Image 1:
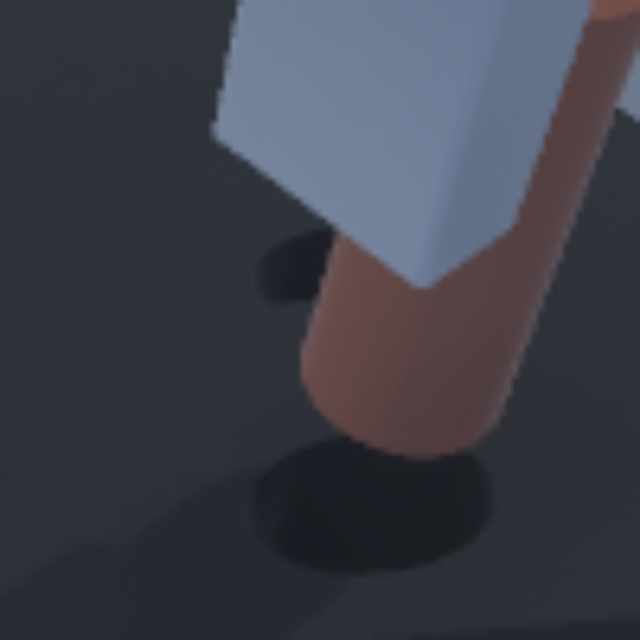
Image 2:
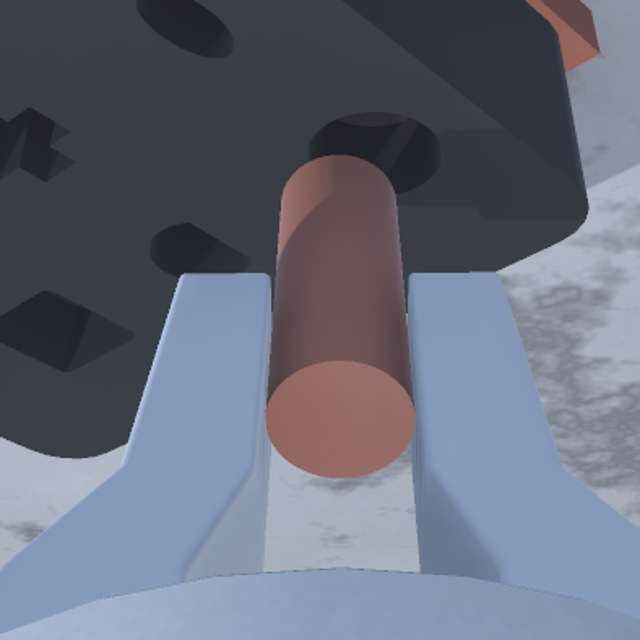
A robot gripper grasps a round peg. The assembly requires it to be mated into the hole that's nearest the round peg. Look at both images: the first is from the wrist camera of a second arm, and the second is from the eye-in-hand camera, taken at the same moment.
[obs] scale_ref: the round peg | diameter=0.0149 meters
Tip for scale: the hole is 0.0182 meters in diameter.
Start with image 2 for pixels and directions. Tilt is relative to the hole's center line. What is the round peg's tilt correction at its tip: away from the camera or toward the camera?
The tip needs 21.6° toward the camera.
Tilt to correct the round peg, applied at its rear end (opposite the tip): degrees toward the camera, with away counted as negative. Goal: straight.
-21.6°
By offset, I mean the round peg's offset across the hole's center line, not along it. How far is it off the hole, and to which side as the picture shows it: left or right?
4.7 mm to the left
